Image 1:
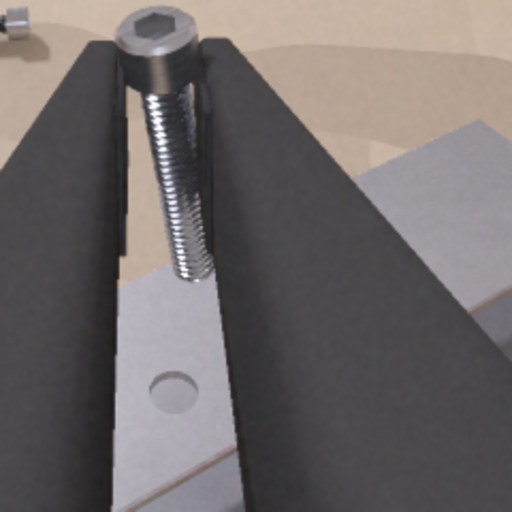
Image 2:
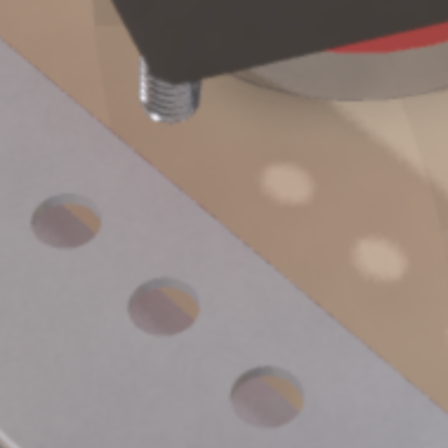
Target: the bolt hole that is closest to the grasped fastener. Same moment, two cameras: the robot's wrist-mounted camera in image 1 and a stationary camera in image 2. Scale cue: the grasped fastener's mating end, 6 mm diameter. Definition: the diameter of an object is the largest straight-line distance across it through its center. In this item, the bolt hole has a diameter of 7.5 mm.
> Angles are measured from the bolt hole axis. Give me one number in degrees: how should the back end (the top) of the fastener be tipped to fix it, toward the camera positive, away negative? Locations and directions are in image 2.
-7°
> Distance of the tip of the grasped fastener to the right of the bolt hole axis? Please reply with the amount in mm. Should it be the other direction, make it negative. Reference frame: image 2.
1.6
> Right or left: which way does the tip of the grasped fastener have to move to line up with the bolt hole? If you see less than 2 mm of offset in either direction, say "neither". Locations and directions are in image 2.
neither
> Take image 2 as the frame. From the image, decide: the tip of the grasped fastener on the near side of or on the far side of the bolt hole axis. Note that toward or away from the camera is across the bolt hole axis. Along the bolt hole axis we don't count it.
Far side
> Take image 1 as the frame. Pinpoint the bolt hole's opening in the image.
(173,392)
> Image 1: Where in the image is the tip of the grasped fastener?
(194,266)
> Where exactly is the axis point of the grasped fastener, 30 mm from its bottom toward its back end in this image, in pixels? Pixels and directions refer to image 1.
(165,90)
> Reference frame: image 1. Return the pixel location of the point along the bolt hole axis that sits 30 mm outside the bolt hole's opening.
(172,249)
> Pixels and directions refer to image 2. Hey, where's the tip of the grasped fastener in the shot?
(170,99)
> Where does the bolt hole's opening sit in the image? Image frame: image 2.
(164,306)
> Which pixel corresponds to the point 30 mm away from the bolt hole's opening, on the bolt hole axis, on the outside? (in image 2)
(154,119)
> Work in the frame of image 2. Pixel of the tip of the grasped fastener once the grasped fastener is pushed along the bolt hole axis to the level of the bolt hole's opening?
(178,281)
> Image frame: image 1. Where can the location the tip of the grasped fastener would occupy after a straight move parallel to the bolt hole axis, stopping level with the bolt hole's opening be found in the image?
(193,404)
